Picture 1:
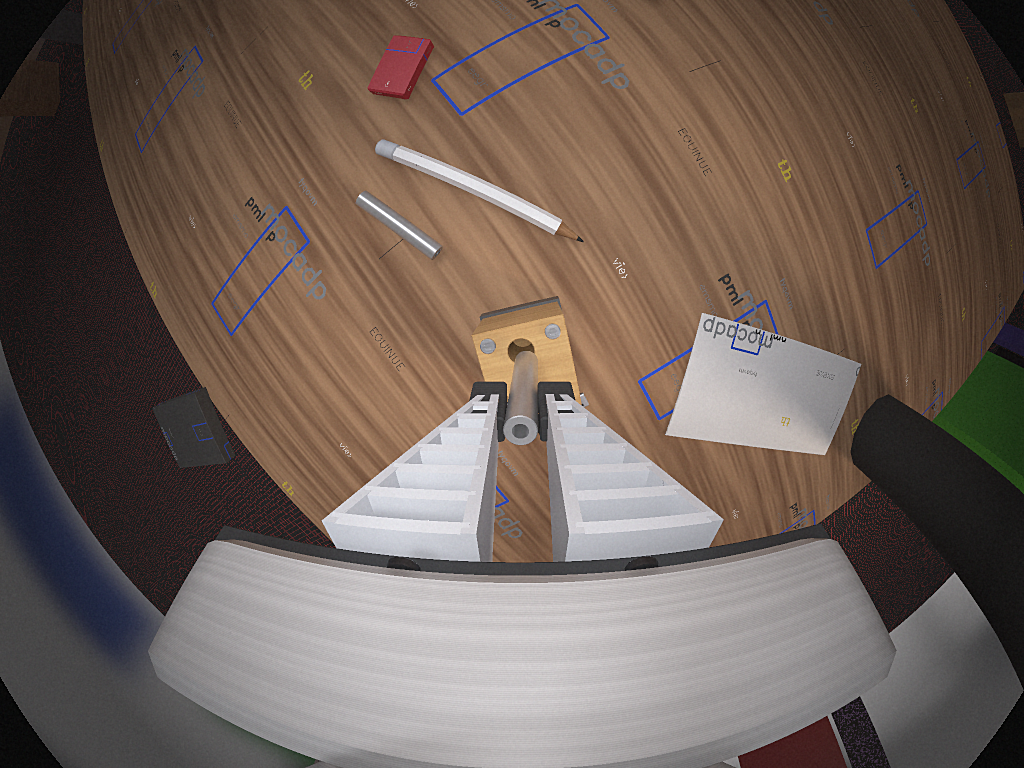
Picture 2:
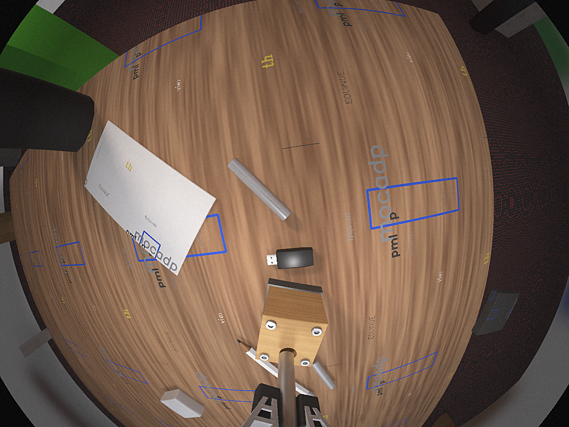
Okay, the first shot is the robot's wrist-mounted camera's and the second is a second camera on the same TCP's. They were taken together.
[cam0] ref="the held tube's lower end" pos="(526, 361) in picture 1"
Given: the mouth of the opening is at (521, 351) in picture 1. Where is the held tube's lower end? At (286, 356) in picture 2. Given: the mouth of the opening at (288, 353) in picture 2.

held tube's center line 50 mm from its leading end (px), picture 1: (520, 428)
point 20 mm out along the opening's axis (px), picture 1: (519, 367)
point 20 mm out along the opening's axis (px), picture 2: (287, 378)
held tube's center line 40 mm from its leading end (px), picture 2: (286, 412)
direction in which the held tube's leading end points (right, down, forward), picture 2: [-0.01, -0.10, 0.99]
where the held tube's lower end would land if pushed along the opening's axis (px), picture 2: (286, 350)
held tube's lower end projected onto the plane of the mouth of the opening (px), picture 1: (526, 357)

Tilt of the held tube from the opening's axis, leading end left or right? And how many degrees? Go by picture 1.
right, 1°

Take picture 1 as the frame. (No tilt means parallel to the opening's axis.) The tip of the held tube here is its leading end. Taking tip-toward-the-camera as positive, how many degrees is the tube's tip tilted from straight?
3 degrees

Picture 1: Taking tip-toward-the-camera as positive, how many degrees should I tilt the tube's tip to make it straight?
-3 degrees

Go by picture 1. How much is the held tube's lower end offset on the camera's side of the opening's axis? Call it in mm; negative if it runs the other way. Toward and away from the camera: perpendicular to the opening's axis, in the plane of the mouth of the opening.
-2.4

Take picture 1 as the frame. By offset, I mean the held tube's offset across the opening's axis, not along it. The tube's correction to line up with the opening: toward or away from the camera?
Toward

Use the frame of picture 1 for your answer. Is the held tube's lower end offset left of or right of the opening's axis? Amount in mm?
right, 2.4 mm

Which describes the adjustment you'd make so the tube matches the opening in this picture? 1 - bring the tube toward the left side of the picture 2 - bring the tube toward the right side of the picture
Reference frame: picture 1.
1

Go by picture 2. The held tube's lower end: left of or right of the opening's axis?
left

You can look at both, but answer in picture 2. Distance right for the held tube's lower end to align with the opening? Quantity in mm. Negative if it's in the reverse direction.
+1.0

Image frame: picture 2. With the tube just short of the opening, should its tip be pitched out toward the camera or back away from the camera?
Out toward the camera

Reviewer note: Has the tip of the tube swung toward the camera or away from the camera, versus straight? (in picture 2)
The tip has swung 2° away from the camera.
